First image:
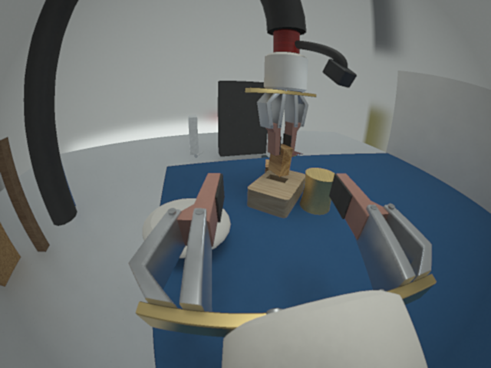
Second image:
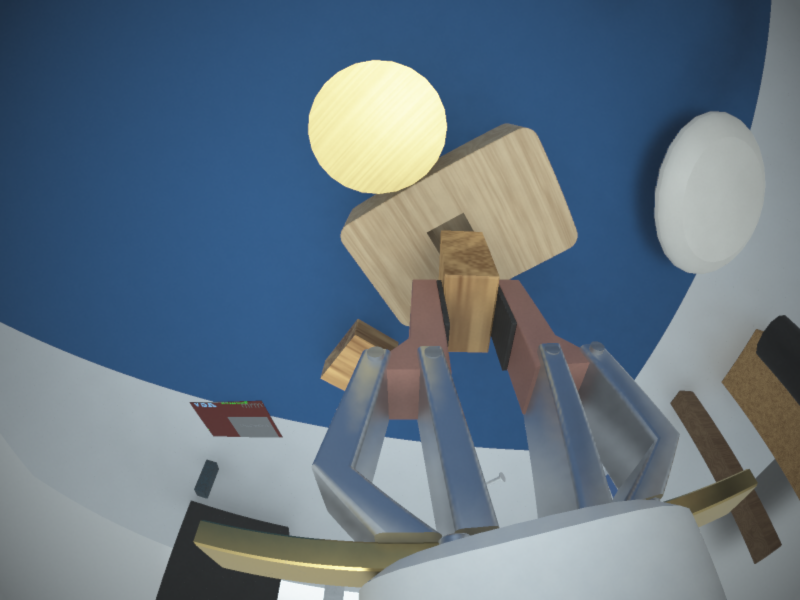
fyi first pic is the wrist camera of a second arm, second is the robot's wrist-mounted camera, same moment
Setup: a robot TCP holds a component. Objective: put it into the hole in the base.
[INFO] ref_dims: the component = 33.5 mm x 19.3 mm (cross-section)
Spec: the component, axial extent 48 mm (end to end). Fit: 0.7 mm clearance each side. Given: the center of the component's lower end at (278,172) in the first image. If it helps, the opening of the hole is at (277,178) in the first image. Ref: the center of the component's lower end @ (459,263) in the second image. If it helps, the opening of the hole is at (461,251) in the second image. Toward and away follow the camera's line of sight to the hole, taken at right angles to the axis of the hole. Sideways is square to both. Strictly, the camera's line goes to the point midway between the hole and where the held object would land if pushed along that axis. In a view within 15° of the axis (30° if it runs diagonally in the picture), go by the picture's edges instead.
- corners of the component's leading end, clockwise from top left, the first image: (268,169), (276,168), (287,175), (279,176)
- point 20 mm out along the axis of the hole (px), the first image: (278,167)
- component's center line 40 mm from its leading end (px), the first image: (281,150)
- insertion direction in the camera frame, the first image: [-0.03, 0.89, 0.45]
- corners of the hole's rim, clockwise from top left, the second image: (426,232), (463,212), (493,268), (458,286)
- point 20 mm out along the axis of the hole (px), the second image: (467,268)
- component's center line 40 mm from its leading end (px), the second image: (466,306)
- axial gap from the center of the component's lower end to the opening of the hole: 10 mm
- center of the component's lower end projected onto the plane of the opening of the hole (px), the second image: (456,255)
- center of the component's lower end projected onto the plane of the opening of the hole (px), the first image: (277,177)
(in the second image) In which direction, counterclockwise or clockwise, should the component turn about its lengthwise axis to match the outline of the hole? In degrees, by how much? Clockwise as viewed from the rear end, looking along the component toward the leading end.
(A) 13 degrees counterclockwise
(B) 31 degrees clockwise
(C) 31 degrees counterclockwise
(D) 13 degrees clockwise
C
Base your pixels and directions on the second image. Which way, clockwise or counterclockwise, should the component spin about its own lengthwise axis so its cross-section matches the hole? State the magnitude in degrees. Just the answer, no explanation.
counterclockwise, 31 degrees
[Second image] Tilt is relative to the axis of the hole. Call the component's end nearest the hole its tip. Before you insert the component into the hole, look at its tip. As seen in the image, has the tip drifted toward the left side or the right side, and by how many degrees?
The right side, 3 degrees
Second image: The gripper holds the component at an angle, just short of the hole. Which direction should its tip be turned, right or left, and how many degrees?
Left, 3 degrees
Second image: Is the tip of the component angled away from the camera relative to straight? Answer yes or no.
yes
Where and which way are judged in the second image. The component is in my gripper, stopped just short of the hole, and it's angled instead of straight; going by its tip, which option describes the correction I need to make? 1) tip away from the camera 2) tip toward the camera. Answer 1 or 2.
2
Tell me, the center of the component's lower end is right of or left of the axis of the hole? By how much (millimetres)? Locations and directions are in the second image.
left, 3 mm
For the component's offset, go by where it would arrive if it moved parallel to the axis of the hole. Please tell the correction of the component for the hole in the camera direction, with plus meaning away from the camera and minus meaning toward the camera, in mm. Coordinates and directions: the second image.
-1 mm
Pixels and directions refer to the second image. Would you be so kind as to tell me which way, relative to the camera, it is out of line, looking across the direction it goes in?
Away from the camera
